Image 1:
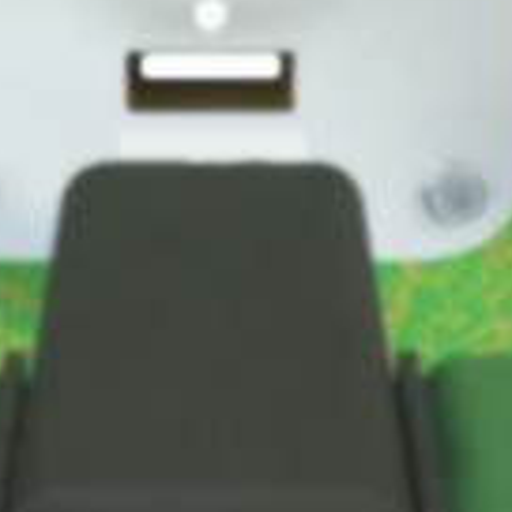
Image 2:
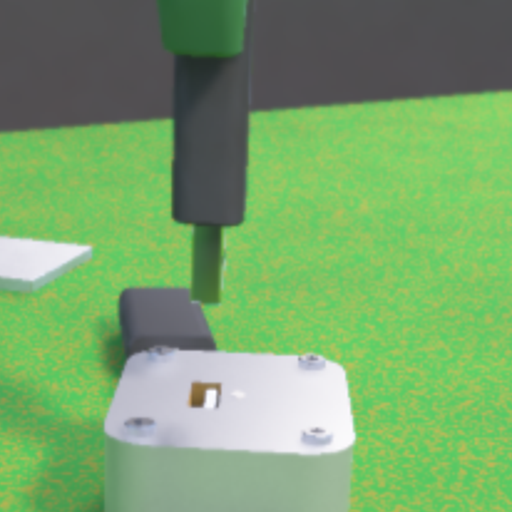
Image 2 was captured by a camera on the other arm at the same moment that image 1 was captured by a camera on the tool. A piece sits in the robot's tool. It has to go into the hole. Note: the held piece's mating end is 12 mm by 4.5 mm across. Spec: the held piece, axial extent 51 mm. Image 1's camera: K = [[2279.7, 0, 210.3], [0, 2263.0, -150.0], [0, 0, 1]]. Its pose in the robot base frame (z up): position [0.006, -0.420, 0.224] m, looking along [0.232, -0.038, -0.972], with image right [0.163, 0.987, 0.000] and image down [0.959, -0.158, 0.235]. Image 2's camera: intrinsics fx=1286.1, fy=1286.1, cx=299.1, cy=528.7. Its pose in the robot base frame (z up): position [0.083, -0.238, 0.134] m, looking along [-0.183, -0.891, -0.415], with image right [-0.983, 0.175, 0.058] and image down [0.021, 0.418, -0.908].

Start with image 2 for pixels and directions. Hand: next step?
It's lined up and straight, so slide it straight in.
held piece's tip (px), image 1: (212, 164)
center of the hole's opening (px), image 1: (210, 81)
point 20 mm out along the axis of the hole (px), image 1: (210, 186)
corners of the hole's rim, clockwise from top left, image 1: (124, 50), (296, 50), (295, 113), (125, 113)
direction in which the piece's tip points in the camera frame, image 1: [0.00, -0.23, 0.97]
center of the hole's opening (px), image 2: (205, 394)
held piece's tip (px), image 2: (207, 294)
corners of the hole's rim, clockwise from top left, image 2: (192, 381), (222, 383), (218, 408), (187, 406)
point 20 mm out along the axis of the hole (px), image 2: (208, 268)
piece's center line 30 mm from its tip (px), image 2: (213, 86)
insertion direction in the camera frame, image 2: [-0.06, 0.91, 0.41]
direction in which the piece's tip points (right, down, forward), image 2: [-0.06, 0.91, 0.41]
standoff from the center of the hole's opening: 16 mm
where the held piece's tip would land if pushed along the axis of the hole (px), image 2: (204, 394)
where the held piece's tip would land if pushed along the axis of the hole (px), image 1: (212, 82)
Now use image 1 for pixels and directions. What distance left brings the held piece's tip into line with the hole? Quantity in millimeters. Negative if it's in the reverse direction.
0
